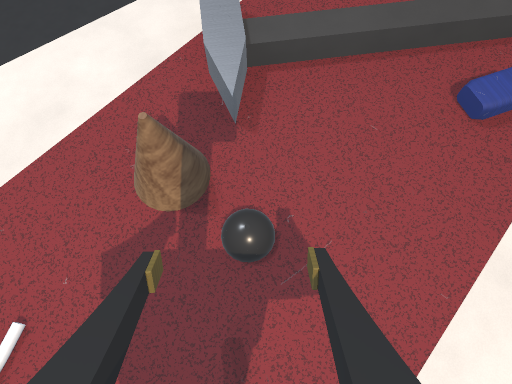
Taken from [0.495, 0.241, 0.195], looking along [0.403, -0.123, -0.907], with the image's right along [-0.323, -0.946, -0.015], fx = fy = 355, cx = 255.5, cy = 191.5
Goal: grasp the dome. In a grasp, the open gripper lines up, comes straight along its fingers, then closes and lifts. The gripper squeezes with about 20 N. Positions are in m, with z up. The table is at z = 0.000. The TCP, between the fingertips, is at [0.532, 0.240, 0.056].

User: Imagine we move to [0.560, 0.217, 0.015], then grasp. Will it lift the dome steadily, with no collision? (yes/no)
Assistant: no
